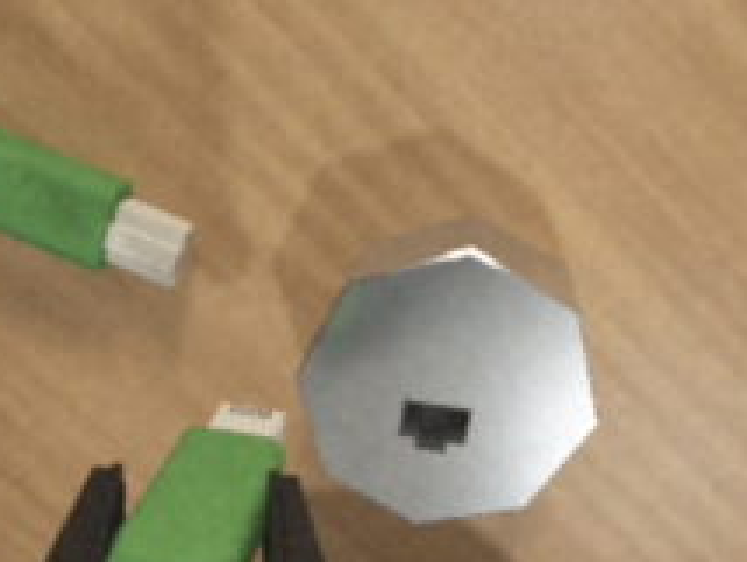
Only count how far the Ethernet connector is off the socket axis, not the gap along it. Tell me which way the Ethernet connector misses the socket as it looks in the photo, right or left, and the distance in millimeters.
Left, 32.0 millimeters

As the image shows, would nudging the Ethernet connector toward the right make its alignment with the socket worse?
No
